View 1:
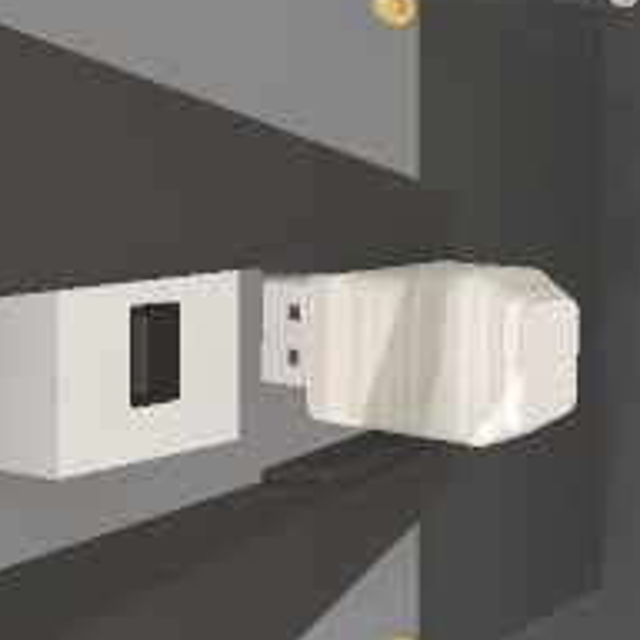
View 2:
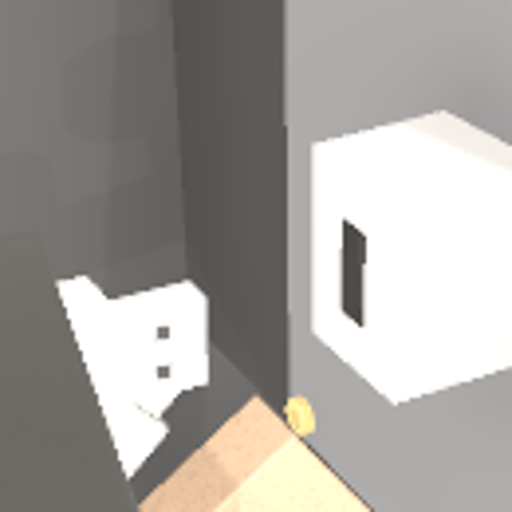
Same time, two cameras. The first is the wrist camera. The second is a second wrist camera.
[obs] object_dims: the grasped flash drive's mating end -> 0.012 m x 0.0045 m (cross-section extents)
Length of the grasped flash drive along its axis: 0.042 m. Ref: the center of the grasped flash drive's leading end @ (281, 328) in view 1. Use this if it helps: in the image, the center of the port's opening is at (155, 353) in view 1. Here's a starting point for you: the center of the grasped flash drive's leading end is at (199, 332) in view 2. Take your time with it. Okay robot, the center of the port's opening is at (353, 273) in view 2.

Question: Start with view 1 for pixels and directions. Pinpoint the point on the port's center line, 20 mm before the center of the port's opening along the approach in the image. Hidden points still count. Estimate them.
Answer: (262, 363)
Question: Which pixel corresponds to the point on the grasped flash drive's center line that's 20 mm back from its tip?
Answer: (400, 342)
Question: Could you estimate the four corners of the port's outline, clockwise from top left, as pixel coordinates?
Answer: (129, 305), (180, 300), (180, 400), (129, 409)
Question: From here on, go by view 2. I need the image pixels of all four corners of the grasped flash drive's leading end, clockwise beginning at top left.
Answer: (189, 279), (206, 296), (208, 384), (191, 366)
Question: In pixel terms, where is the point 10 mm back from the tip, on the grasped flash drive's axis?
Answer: (121, 352)
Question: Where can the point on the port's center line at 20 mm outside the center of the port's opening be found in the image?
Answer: (199, 317)
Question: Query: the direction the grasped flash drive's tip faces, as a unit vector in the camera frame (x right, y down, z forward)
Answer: [0.94, -0.24, 0.24]
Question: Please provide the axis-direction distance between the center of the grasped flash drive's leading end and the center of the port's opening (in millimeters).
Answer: 19.0
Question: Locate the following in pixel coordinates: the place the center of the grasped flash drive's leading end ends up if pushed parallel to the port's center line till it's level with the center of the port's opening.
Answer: (340, 291)
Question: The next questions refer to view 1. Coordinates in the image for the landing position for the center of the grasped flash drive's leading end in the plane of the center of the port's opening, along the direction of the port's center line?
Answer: (181, 321)
